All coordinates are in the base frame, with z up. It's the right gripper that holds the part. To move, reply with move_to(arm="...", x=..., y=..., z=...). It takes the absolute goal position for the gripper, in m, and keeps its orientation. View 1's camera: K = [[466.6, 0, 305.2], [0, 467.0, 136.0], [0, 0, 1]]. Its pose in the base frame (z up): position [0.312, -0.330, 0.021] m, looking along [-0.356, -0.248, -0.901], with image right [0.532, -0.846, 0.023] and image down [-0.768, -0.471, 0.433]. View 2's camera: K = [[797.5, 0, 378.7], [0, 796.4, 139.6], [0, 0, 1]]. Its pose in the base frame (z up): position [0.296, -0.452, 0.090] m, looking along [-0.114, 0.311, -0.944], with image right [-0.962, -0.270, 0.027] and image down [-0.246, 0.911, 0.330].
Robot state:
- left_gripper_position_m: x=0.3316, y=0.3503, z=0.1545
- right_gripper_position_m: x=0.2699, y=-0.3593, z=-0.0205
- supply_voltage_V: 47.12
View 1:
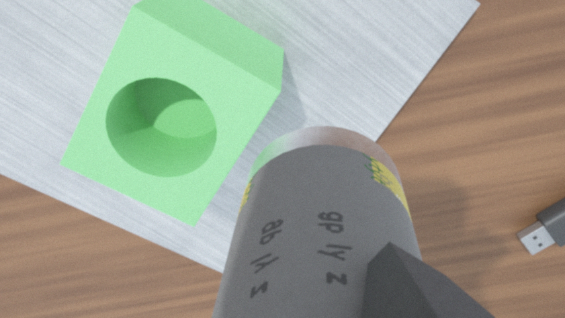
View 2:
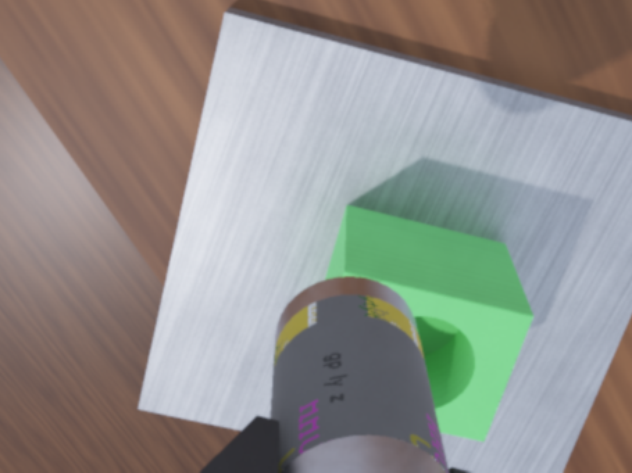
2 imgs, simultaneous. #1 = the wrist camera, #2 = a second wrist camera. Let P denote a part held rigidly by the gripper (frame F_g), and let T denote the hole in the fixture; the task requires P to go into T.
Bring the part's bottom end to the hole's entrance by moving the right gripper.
move_to(arm="right", x=0.2402, y=-0.3261, z=-0.0651)
